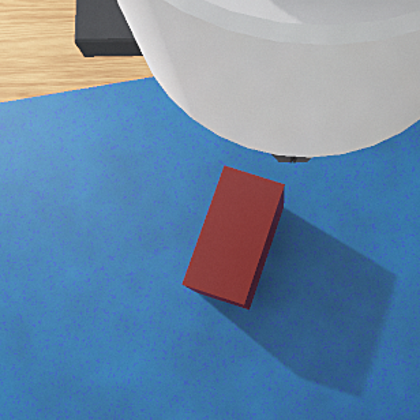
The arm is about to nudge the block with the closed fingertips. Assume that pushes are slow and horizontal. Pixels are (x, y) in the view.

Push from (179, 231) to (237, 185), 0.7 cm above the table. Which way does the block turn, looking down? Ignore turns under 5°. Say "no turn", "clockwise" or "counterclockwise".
clockwise

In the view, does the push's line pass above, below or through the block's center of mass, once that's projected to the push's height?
Above it

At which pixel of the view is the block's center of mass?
(237, 242)

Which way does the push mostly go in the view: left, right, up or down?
right
